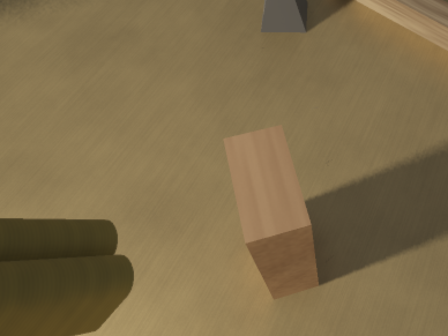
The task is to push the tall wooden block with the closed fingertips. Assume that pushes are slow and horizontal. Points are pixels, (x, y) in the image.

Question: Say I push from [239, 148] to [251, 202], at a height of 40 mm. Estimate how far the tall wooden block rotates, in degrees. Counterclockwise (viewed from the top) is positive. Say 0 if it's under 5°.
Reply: 19
